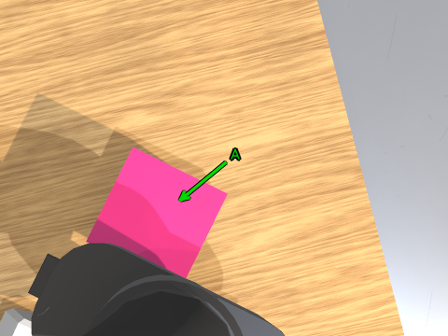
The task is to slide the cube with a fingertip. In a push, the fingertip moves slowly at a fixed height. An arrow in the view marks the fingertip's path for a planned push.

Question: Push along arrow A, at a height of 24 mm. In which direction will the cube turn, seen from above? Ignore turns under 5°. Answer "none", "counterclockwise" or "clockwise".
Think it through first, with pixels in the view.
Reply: The push goes from (225, 162) to (180, 199).
In the view, it goes mostly left.
The center of mass is at (156, 219).
The push's line passes through the center of mass.
Pushing left, through the center of mass, slides it with almost no turn.
Answer: none
